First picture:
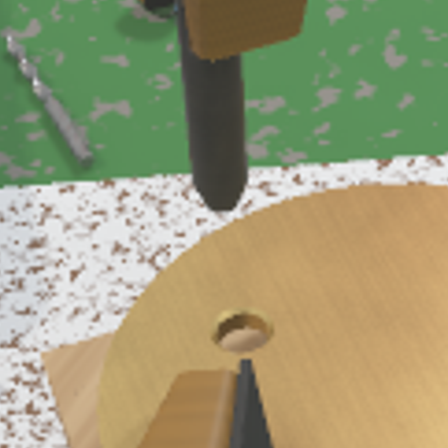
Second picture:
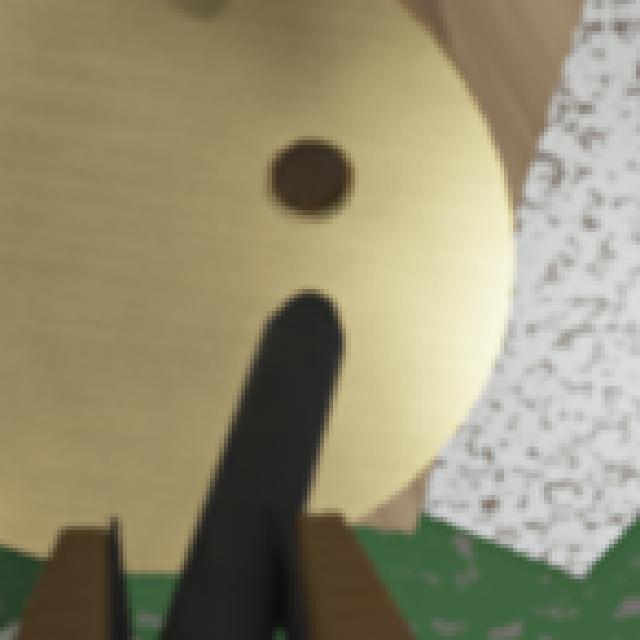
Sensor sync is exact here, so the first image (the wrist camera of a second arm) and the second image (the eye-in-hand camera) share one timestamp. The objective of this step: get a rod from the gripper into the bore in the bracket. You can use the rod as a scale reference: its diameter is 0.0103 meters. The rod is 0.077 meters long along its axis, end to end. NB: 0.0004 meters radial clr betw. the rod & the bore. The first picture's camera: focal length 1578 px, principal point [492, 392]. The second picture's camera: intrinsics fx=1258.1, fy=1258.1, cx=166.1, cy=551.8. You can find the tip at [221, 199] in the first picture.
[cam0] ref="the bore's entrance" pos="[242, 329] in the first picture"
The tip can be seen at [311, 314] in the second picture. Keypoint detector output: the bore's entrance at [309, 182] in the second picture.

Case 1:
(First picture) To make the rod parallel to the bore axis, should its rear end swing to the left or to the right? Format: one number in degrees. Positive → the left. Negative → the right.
3
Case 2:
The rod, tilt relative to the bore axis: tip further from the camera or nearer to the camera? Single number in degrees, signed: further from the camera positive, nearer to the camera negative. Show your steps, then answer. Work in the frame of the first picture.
If it were straight, the rod would be seen about 48° from end-on
It's seen about 40° from end-on
Its rear end leans 48 - 40 = 8° nearer to the camera, so its tip points further from the camera
Final answer: 8
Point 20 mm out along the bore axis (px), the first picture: [230, 259]
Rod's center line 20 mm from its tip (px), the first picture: [216, 125]
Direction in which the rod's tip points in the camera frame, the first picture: [-0.09, 0.55, 0.83]
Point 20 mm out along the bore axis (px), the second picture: [309, 250]
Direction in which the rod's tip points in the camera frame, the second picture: [0.23, -0.66, 0.72]
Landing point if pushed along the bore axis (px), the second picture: [310, 183]
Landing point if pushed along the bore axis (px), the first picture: [242, 328]
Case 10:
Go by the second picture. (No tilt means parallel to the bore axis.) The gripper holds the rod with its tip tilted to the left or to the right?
The tip is tilted to the right.
